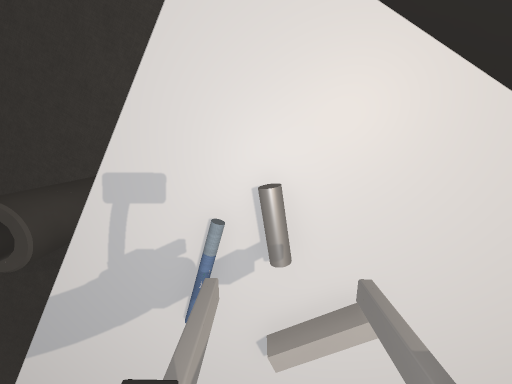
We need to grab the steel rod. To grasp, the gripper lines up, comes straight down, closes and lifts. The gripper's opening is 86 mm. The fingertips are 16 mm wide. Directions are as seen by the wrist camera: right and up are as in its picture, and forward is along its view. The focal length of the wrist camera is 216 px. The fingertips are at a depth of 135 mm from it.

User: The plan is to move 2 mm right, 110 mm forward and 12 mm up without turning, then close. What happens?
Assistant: It's held firmly, and lifts cleanly.

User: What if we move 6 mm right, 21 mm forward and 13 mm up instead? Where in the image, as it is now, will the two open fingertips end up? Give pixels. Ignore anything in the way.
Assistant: (232, 258) and (352, 259)

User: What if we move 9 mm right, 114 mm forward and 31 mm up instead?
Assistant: (243, 218) and (318, 218)

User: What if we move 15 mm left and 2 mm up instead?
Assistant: (195, 286) and (333, 287)

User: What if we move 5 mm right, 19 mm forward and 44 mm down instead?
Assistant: (230, 338) and (351, 340)

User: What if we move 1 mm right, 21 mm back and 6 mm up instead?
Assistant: (214, 295) and (378, 297)

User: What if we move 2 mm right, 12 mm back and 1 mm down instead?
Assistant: (217, 299) and (369, 301)

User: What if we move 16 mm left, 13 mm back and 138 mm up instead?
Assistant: (186, 56) and (339, 54)
